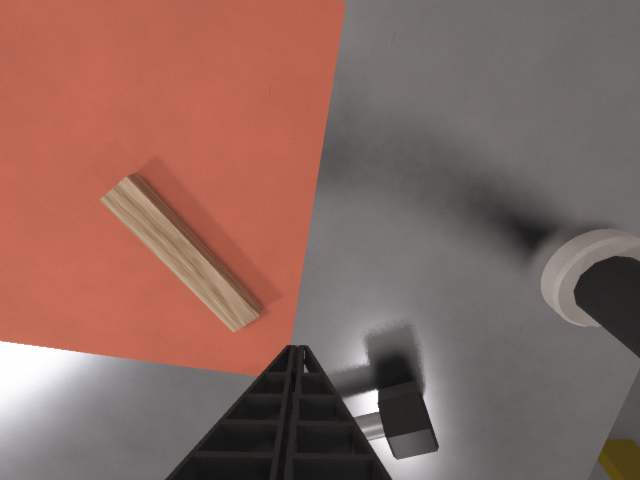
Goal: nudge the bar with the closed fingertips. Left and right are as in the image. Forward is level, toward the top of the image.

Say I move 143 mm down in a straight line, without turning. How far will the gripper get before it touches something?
All the way
